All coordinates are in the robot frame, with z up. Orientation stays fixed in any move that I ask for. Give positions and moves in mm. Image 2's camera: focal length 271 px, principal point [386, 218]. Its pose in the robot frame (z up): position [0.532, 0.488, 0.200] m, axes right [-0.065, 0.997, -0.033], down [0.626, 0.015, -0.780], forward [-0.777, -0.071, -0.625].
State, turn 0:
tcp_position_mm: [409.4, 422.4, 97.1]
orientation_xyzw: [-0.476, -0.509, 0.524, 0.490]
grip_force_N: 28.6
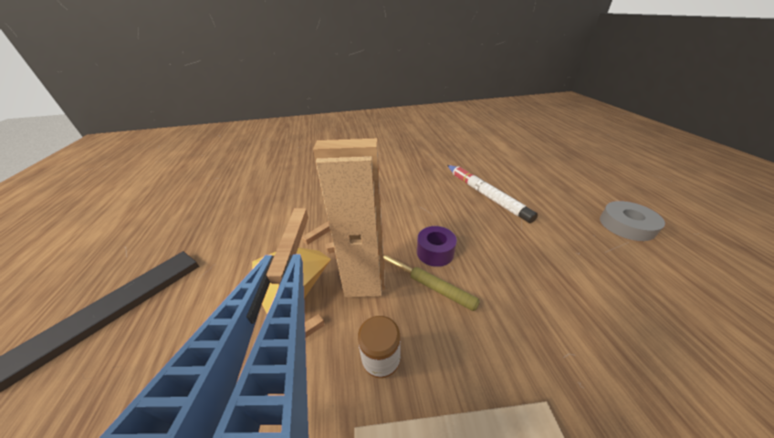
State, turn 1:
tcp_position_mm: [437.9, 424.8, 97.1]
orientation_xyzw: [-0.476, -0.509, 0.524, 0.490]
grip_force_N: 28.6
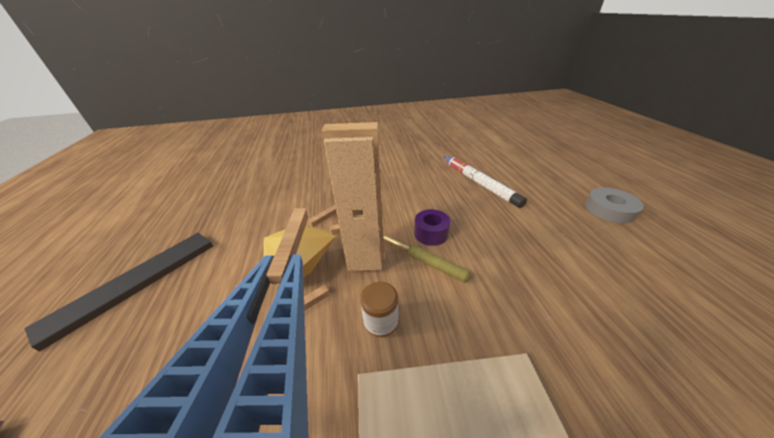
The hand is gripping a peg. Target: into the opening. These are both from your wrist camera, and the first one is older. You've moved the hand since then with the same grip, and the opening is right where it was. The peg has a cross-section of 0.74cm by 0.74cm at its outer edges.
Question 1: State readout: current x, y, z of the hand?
[437.9, 424.8, 97.1]
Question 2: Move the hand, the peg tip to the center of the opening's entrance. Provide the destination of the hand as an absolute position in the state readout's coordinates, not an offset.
[405.4, 453.4, 71.0]
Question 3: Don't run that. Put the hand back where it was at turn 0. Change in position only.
[-28.5, -2.4, 0.0]
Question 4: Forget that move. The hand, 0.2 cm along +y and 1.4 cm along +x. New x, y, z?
[451.9, 426.8, 97.1]
